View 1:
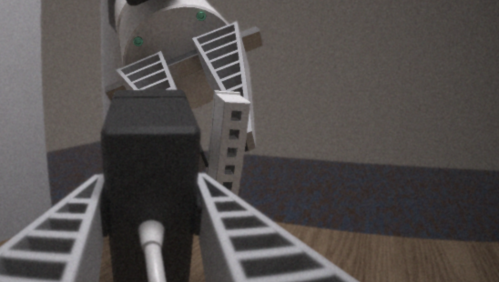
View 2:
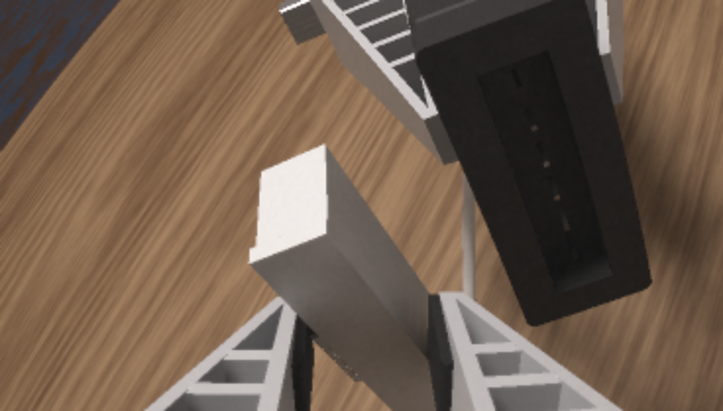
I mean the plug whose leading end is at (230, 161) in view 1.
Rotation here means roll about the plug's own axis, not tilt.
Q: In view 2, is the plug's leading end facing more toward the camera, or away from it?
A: away

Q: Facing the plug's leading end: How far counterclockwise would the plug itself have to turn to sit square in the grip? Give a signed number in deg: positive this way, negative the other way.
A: 25
